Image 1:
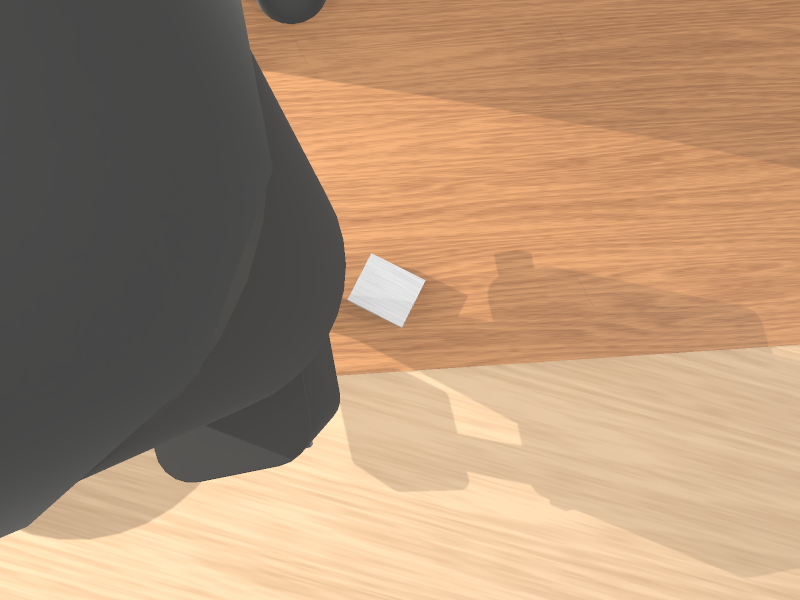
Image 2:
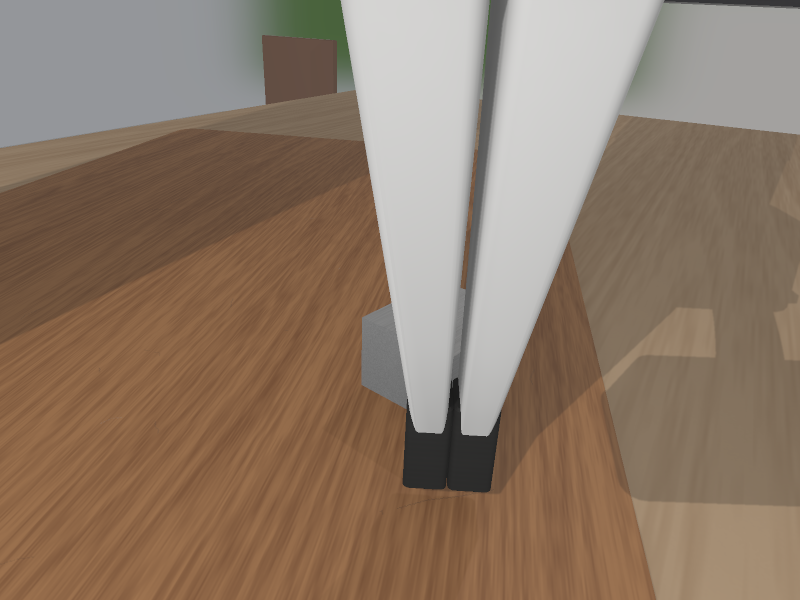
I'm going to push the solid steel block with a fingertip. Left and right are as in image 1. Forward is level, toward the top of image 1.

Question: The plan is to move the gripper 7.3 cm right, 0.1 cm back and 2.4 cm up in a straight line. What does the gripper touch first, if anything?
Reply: The solid steel block
